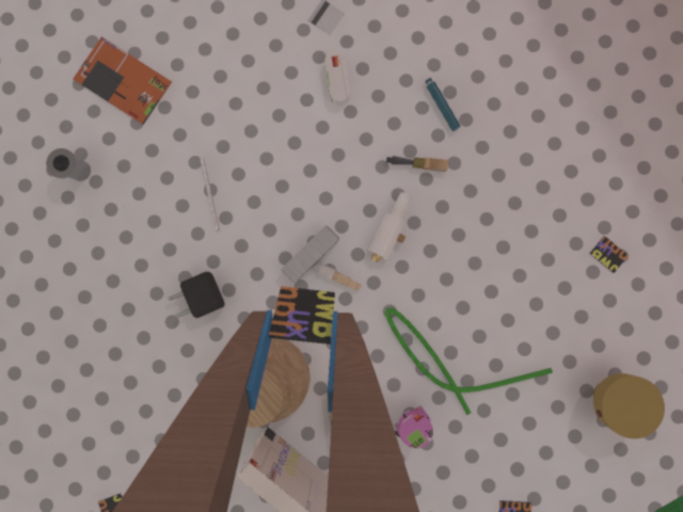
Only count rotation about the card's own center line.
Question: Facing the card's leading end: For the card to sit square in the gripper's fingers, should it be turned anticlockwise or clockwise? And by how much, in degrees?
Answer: 7° clockwise

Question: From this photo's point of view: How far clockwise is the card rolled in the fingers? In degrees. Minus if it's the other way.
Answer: 7
